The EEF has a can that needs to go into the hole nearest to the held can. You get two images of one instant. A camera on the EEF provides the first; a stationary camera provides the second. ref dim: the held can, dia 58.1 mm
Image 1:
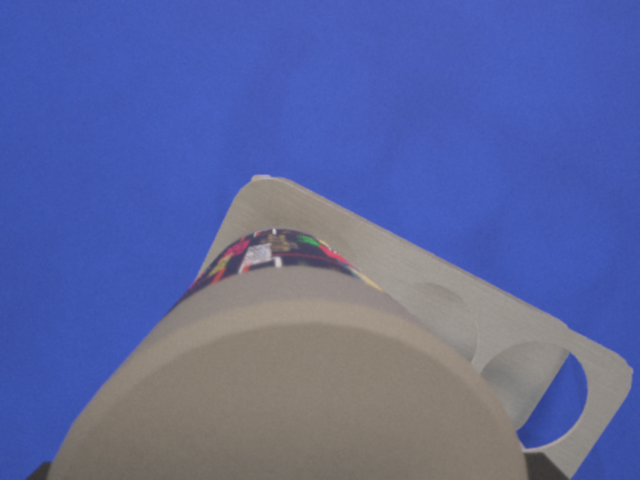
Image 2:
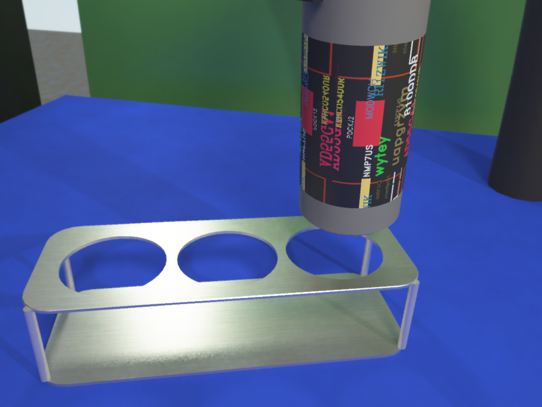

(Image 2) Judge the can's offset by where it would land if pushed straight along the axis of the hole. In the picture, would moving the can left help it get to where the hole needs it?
Yes
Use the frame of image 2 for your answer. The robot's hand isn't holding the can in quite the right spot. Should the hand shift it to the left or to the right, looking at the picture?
It should shift it to the left.
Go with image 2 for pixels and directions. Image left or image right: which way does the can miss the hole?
Image right
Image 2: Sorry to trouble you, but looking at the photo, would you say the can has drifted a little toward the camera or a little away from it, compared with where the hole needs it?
away
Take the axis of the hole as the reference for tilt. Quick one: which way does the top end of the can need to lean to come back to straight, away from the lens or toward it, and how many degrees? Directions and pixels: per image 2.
Away from the lens, 6°
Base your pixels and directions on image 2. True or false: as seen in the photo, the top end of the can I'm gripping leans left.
True
